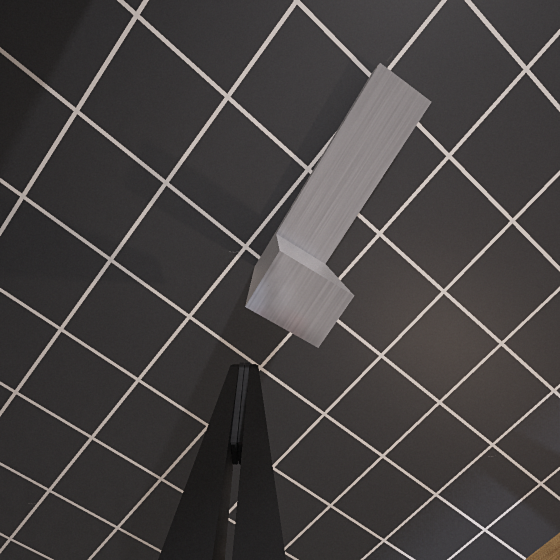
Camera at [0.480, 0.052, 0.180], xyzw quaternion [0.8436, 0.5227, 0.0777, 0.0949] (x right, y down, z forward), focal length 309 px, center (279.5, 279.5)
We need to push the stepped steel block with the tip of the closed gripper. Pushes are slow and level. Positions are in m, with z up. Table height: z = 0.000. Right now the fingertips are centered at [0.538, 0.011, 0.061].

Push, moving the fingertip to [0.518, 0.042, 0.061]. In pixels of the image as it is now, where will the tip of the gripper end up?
[291, 300]

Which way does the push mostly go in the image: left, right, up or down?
up

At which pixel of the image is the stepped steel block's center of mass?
[316, 231]

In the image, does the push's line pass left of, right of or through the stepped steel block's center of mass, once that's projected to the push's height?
Through it

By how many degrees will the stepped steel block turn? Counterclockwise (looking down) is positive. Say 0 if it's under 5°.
0

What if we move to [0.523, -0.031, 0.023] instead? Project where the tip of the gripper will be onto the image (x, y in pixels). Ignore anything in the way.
[171, 345]

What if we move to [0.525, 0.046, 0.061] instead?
[307, 312]
